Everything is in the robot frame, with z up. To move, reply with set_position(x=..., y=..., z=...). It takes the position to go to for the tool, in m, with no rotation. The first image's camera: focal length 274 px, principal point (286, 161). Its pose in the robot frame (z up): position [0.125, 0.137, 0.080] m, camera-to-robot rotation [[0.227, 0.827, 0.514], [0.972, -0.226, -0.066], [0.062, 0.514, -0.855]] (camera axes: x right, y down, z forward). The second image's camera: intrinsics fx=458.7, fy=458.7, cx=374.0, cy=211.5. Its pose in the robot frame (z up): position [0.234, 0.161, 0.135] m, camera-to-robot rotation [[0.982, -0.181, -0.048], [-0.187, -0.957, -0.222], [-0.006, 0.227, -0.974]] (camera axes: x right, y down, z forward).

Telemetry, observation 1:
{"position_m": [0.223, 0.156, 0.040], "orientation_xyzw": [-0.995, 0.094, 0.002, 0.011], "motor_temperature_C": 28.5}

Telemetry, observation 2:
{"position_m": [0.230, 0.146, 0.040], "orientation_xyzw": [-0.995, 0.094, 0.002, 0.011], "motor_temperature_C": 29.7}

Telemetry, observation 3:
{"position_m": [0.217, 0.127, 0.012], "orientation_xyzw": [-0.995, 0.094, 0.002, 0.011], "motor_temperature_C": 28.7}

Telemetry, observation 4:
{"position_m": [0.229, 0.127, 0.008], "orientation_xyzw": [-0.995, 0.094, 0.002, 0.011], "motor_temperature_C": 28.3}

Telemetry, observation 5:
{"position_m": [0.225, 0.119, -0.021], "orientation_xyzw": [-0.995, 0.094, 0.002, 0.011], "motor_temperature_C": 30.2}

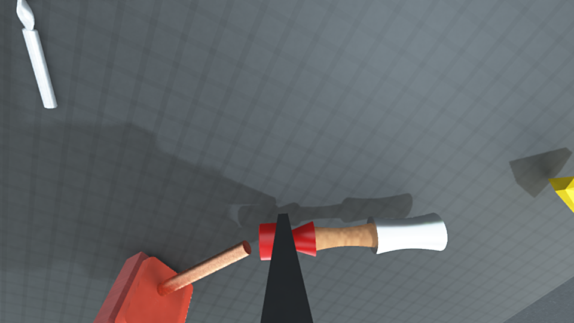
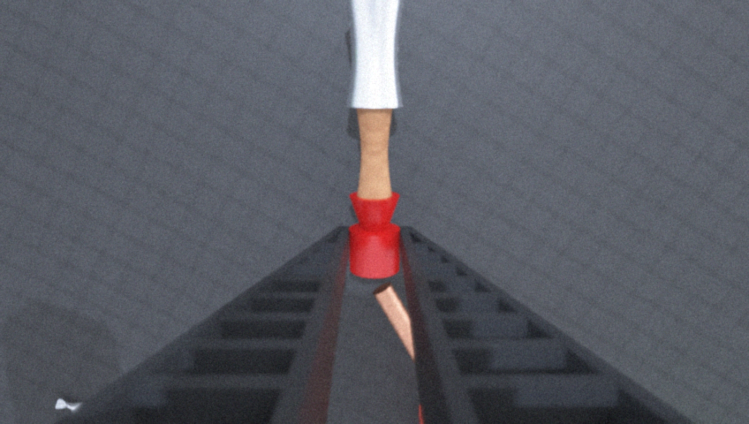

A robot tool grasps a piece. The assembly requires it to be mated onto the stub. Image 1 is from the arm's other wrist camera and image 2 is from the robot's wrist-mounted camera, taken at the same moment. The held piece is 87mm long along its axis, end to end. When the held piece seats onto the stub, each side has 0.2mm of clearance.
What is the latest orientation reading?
[-0.995, 0.094, 0.002, 0.011]
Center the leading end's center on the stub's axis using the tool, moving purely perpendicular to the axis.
set_position(x=0.224, y=0.119, z=-0.020)
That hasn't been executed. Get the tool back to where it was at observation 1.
set_position(x=0.223, y=0.156, z=0.040)
